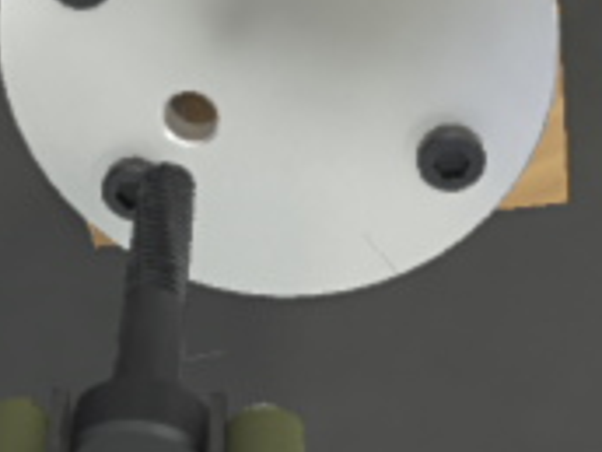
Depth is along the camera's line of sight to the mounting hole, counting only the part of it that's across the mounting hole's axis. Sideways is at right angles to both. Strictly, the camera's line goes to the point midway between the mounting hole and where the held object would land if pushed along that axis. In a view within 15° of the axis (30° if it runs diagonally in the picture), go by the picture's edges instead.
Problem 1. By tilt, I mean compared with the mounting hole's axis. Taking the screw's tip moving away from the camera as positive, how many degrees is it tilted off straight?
-8°
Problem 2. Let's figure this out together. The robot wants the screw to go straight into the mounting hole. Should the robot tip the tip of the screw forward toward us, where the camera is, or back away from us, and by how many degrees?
Back away from us, 8 degrees.
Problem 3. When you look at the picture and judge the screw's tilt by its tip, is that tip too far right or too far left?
The tip is too far left.
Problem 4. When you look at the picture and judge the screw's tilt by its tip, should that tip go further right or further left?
The tip should go further right.
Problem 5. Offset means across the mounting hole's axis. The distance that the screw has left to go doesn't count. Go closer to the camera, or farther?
Farther.
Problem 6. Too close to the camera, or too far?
Too close.
